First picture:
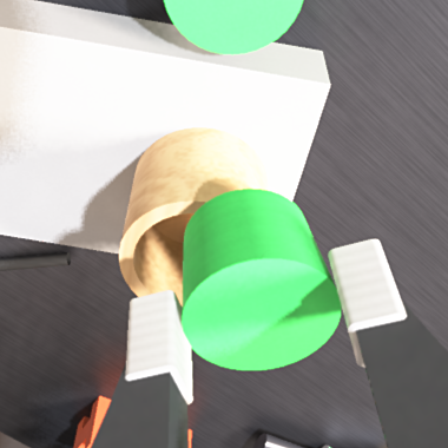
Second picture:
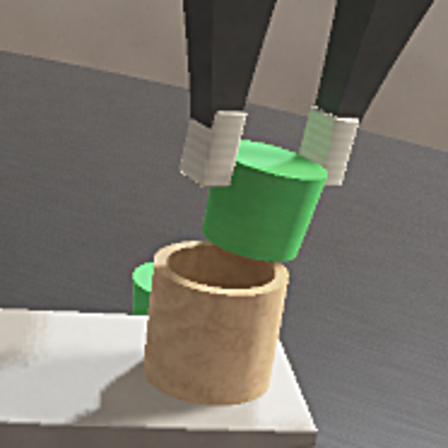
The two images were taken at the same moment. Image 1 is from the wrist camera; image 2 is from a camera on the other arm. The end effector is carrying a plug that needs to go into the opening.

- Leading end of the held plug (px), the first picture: [245, 238]
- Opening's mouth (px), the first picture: [195, 263]
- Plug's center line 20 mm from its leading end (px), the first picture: [259, 307]
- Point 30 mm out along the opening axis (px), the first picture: [188, 369]
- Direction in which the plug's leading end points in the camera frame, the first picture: [-0.04, -0.63, 0.77]
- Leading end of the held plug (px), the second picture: [249, 241]
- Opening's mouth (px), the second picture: [221, 266]
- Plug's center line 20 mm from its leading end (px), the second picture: [269, 169]
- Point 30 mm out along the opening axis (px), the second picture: [238, 150]
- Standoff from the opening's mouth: 2.9 mm
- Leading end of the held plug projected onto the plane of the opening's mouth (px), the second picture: [247, 251]
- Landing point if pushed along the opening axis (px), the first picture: [244, 229]

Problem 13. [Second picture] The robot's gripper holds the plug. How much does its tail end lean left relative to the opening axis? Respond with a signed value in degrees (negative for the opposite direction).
-7

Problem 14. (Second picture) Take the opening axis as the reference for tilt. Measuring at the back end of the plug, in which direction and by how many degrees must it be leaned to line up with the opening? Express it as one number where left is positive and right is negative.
+7°

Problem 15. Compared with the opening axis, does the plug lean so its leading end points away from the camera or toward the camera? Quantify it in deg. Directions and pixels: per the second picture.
Toward, 2°

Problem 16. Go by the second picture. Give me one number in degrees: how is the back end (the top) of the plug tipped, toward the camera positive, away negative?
-2°

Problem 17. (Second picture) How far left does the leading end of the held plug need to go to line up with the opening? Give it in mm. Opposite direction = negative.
+6.1

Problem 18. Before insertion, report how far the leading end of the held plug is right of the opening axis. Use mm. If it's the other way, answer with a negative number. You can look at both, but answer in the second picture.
+6.1

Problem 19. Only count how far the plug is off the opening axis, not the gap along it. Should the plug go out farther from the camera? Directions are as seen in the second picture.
No

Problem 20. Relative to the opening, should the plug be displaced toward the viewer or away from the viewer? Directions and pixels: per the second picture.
Toward the viewer
